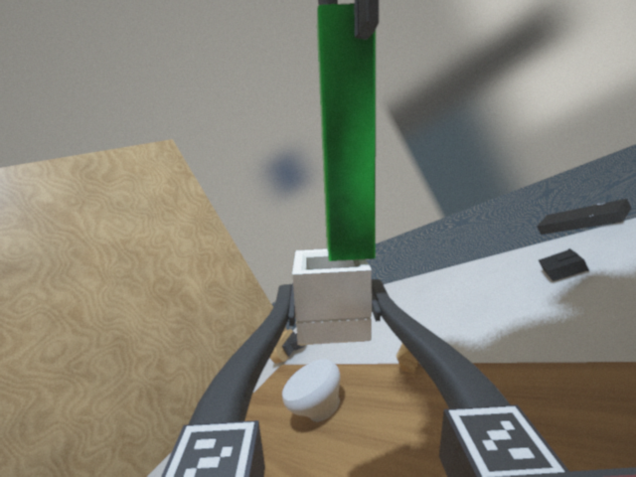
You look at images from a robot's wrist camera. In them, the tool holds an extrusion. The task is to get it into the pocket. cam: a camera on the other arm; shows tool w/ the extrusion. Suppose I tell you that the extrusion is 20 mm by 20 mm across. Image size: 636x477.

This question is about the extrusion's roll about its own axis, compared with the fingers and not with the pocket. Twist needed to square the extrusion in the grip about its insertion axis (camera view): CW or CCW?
CCW
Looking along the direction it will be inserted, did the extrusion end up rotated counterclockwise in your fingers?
No
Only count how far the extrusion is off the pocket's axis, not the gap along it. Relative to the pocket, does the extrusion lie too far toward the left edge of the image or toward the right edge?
It lies too far toward the right edge.
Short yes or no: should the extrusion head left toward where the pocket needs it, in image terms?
Yes
